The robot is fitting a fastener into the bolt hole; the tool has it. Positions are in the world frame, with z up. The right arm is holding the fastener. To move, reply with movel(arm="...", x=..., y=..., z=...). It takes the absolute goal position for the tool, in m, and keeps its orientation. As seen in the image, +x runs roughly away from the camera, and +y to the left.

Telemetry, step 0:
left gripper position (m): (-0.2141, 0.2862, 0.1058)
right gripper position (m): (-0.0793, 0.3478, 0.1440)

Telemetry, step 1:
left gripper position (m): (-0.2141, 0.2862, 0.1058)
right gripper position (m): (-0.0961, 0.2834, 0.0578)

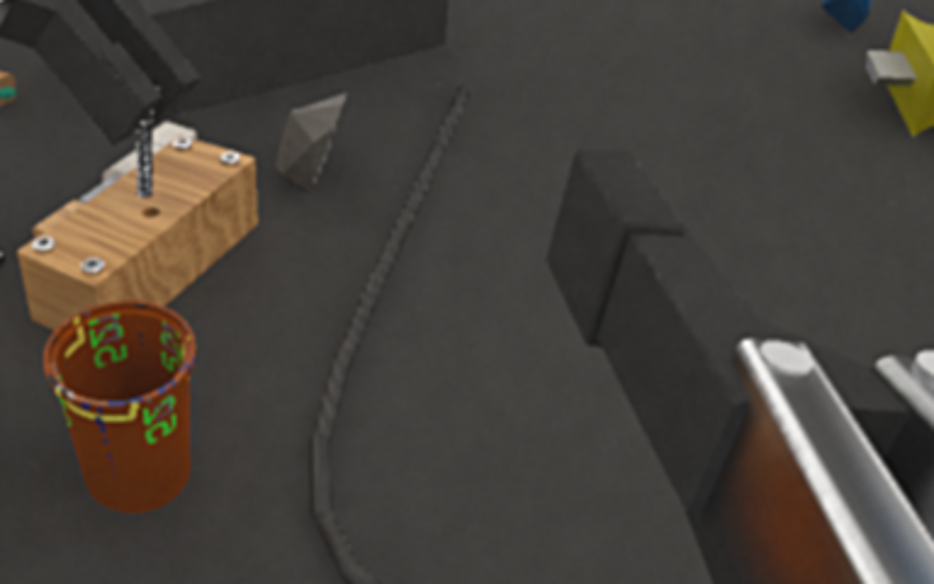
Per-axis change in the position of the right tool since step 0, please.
(-0.0168, -0.0644, -0.0862)
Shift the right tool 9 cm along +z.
movel(arm="right", x=-0.0961, y=0.2834, z=0.1478)
